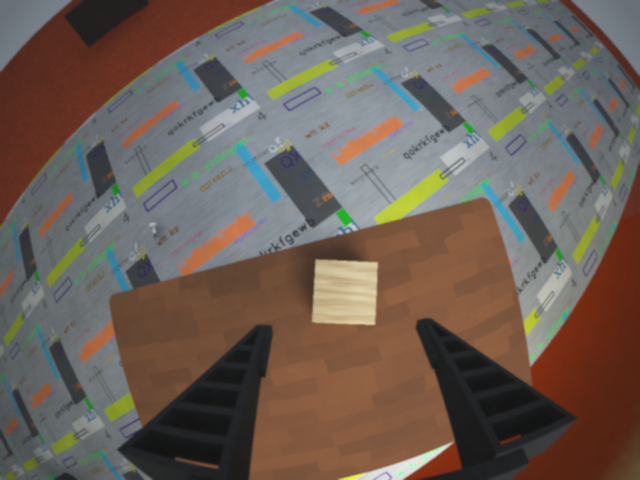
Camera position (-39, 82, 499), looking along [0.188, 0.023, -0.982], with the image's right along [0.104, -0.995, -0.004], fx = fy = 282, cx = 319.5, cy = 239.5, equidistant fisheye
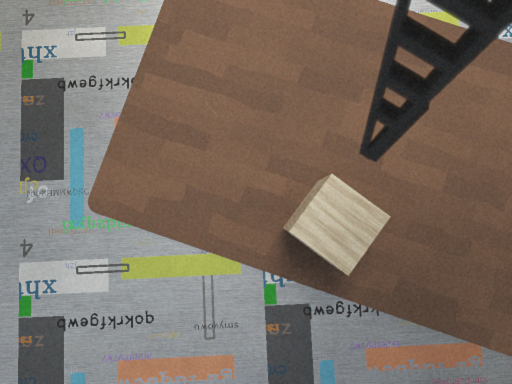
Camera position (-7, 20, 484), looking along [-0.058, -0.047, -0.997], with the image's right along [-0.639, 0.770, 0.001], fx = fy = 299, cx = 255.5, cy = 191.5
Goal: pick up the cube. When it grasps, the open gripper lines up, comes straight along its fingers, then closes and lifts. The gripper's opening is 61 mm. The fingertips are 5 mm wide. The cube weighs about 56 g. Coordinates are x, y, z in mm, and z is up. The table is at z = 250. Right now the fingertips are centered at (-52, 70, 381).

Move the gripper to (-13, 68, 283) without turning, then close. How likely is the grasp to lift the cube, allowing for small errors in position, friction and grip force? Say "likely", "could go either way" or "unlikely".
likely
